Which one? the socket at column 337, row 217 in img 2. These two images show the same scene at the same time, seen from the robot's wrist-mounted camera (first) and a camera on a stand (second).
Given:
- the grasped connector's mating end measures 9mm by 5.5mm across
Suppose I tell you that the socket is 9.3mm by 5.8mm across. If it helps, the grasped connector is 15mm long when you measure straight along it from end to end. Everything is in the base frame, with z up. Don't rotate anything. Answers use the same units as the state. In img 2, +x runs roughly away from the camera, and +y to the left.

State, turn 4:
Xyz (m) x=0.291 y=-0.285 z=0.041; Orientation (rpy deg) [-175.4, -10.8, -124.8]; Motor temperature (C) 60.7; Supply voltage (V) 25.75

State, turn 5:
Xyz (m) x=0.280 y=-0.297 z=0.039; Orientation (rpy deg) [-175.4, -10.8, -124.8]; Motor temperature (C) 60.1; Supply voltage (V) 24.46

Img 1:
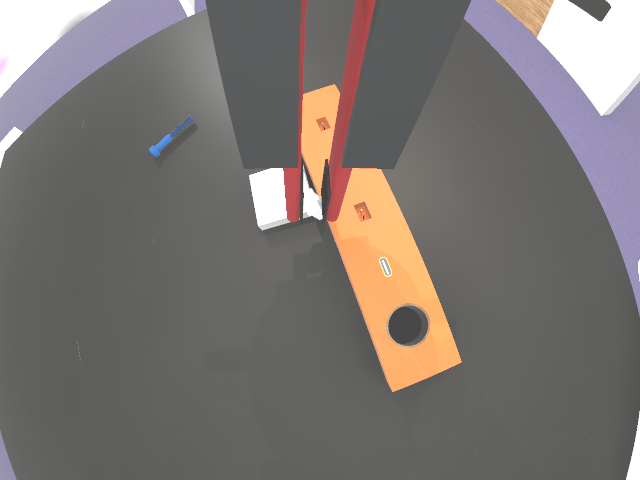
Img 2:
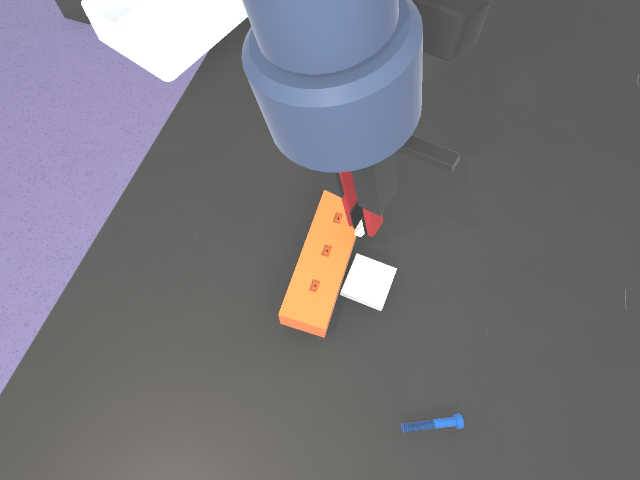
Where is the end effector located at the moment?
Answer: x=0.280 y=-0.297 z=0.039
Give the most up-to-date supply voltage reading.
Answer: 24.46 V
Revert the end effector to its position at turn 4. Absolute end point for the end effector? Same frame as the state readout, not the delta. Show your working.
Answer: Now at x=0.280 y=-0.297 z=0.039
Move by x=0.011 y=0.012 z=0.002
x: 0.280 + 0.011 = 0.291
y: -0.297 + 0.012 = -0.285
z: 0.039 + 0.002 = 0.041
So: x=0.291 y=-0.285 z=0.041
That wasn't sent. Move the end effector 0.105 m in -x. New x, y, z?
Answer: x=0.175 y=-0.297 z=0.039
